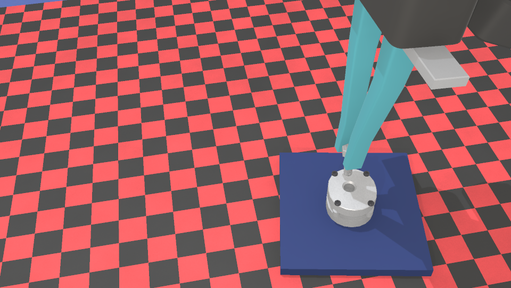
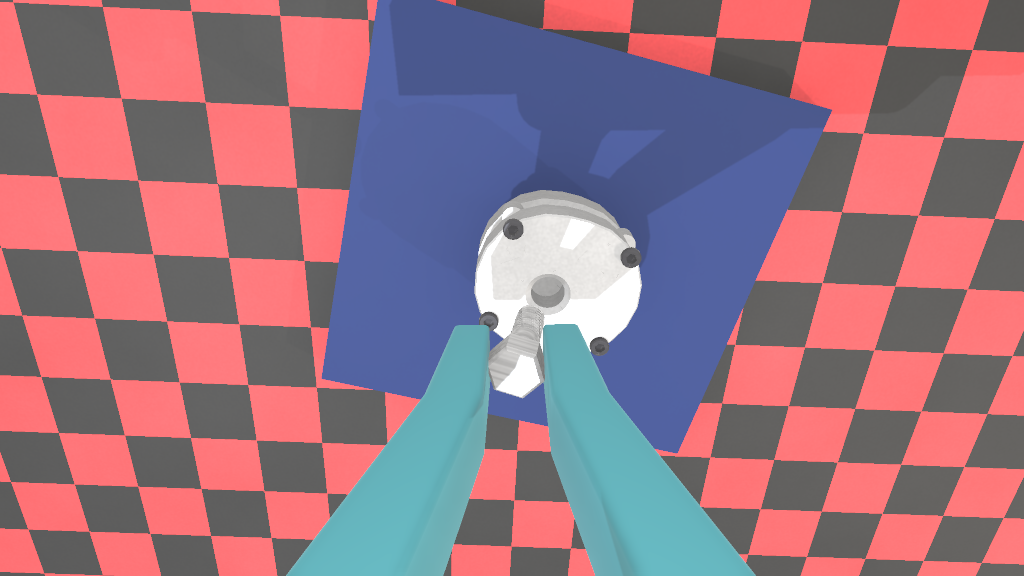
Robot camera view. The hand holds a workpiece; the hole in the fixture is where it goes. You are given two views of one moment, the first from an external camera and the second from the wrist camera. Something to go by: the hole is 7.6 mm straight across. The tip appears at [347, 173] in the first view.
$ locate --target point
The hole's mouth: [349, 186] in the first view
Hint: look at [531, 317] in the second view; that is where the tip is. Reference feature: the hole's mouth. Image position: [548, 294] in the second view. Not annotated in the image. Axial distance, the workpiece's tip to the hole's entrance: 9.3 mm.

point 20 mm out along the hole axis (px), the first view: [352, 167]
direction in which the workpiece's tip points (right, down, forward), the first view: [0.04, 0.79, 0.61]
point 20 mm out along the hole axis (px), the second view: [553, 338]
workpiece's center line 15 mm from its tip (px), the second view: [520, 352]
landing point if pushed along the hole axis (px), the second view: [529, 298]
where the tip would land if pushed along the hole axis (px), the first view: [346, 182]
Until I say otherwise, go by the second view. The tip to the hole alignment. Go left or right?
right
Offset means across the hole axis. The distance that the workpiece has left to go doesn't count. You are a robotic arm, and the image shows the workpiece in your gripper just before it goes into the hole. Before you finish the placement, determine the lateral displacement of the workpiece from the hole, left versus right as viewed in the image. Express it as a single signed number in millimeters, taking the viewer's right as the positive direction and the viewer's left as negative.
-4.1 mm
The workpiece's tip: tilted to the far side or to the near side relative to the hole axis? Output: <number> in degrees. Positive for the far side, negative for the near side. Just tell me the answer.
1
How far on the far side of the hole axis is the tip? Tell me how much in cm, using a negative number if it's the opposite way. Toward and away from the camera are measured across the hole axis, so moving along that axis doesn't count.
0.04
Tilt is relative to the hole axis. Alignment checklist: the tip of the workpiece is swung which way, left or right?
right
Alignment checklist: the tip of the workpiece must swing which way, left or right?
left
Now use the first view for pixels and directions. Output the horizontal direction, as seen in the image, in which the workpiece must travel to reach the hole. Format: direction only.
right
